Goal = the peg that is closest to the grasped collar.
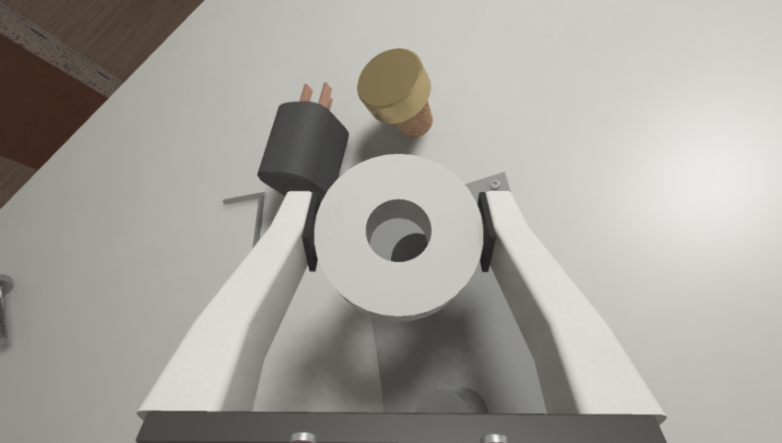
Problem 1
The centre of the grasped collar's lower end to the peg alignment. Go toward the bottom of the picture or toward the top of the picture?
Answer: Up
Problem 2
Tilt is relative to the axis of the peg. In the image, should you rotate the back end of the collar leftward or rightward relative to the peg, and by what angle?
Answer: Leftward, 22°
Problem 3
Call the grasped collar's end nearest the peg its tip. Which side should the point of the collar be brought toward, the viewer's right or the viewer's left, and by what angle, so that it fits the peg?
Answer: The viewer's right, 22°
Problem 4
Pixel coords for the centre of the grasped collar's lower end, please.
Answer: (398, 245)
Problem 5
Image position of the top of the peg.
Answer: (414, 257)
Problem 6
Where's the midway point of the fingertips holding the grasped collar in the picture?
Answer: (398, 209)
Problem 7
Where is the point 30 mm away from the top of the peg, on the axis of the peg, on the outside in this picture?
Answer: (382, 233)
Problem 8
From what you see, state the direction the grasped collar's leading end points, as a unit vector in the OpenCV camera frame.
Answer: [0.02, 0.32, 0.95]
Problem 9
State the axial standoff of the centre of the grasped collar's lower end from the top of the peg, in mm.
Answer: 18.5 mm
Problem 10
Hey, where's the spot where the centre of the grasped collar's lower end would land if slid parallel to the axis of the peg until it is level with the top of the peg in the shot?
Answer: (416, 259)
